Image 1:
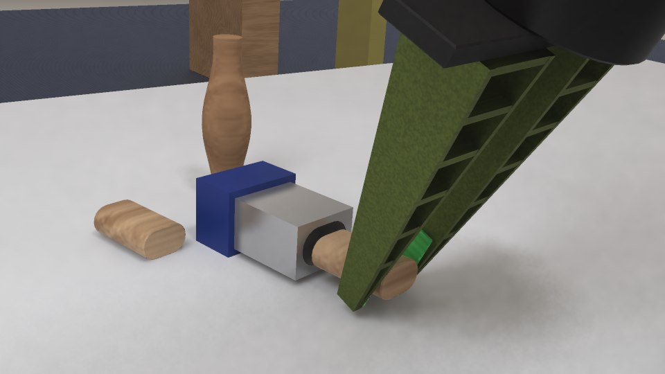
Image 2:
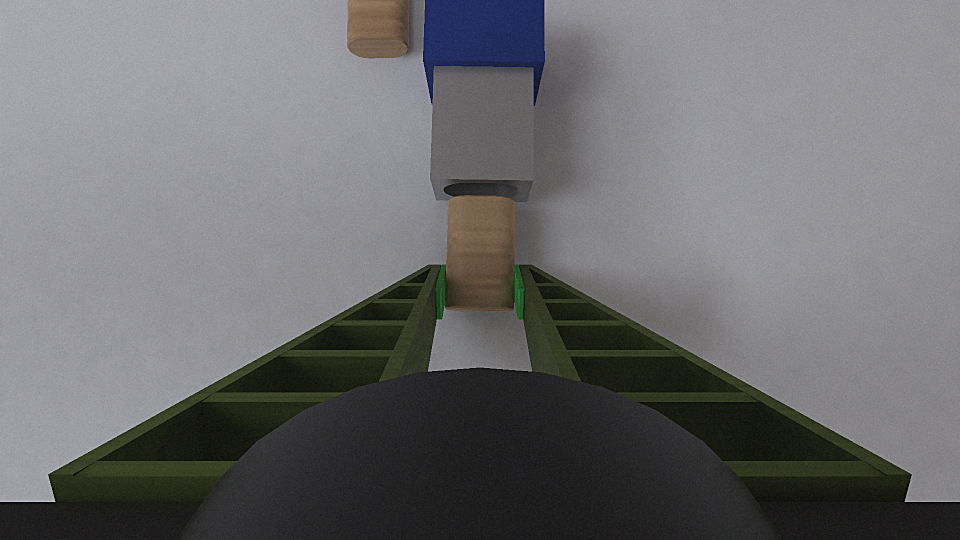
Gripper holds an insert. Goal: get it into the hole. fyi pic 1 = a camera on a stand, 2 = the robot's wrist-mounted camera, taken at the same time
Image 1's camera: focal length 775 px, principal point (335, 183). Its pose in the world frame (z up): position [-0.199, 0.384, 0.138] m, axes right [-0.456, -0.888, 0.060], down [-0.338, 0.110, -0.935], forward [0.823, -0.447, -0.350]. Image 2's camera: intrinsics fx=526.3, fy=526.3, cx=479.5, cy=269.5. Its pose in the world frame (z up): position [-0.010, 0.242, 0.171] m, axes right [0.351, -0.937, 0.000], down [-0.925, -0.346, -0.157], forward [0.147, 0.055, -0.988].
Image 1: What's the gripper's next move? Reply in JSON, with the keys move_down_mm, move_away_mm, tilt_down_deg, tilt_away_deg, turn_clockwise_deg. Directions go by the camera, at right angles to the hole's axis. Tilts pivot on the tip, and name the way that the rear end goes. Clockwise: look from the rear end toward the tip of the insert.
{"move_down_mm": -0.7, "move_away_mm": -0.5, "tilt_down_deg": 0, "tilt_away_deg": 0, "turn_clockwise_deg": 0}
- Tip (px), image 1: (330, 247)
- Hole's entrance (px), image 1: (324, 243)
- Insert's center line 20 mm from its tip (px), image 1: (370, 266)
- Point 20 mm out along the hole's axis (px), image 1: (364, 261)
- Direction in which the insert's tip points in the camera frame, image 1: [-0.73, -0.28, 0.63]
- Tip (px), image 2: (481, 200)
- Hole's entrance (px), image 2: (481, 191)
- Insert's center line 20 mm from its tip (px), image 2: (480, 264)
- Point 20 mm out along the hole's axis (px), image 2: (480, 254)
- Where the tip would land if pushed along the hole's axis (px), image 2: (481, 191)
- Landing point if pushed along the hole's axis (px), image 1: (324, 245)
